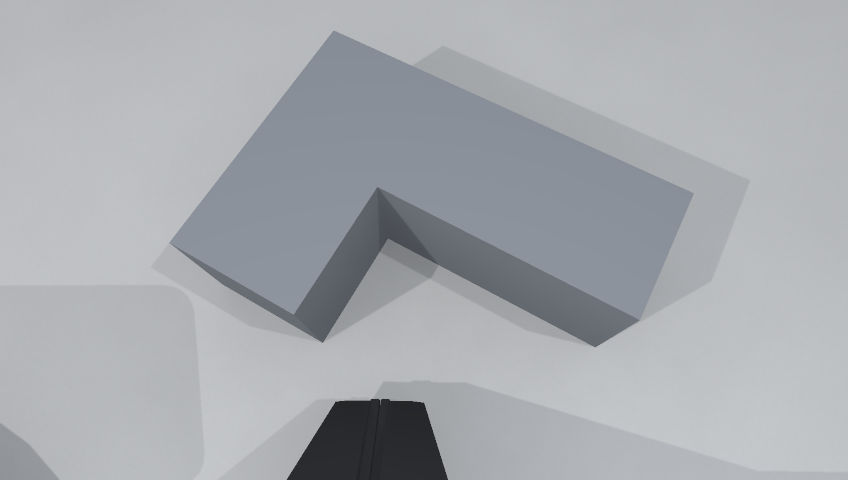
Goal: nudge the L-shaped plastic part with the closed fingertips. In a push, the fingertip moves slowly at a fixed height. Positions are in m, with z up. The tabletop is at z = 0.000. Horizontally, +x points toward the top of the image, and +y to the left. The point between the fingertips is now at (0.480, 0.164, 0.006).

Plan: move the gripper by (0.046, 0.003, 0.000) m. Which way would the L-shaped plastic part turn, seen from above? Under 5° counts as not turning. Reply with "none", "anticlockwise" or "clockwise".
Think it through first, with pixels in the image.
The push goes from (381, 413) to (375, 202).
In the image, it goes mostly up.
The center of mass is at (421, 202). Projected to the push's height, it's at (422, 217).
The push's line passes left of the center of mass.
Pushing up, left of the center of mass, turns it clockwise.
Answer: clockwise

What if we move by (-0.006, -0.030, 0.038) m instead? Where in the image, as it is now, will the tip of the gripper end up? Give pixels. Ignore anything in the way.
(592, 442)

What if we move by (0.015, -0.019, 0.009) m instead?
(478, 330)
